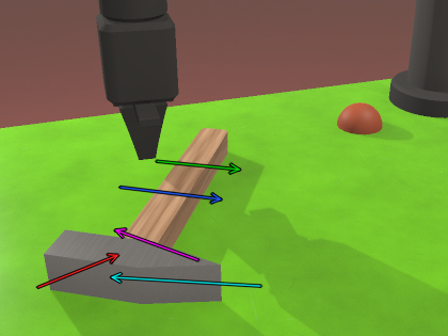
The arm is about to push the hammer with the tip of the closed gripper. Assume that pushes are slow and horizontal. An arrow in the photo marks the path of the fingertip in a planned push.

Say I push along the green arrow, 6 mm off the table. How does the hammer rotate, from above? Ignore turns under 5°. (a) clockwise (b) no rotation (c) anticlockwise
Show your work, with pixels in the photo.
The push goes from (156, 161) to (239, 169).
In the photo, it goes mostly right.
The center of mass is at (129, 258). Projected to the push's height, it's at (130, 267).
The push's line passes above the center of mass.
Pushing right, above the center of mass, turns it clockwise.
Answer: a
